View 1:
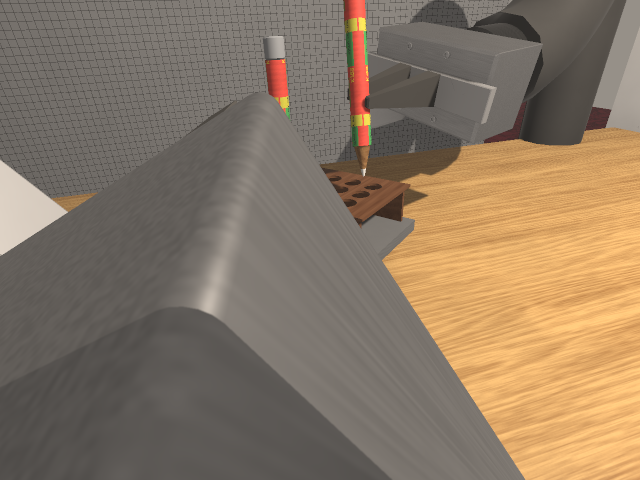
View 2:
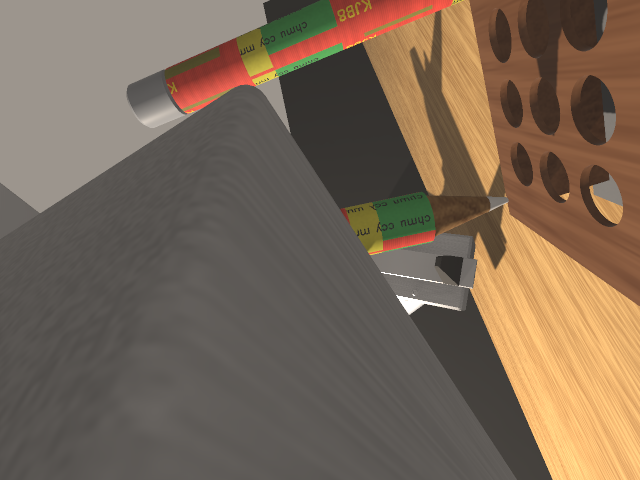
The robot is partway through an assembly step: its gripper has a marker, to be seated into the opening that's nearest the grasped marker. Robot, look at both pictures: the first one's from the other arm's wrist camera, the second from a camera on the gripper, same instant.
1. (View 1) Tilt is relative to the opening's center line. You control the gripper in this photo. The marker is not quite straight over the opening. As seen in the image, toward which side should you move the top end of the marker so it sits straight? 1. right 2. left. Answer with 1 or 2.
1

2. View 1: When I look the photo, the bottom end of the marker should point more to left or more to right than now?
left

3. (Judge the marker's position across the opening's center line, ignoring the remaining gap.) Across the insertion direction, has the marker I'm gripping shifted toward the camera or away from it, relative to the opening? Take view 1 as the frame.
It has shifted away from the camera.

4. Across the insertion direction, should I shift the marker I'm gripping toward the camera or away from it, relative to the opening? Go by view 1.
I should shift it toward the camera.

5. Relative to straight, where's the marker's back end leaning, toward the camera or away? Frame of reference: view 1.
It's leaning away from the camera.

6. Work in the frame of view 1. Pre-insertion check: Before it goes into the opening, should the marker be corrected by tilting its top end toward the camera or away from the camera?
Its top end should be tilted 10.7° toward the camera.

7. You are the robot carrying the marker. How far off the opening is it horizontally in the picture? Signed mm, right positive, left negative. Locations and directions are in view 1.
+2 mm

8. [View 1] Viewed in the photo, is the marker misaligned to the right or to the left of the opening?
Right
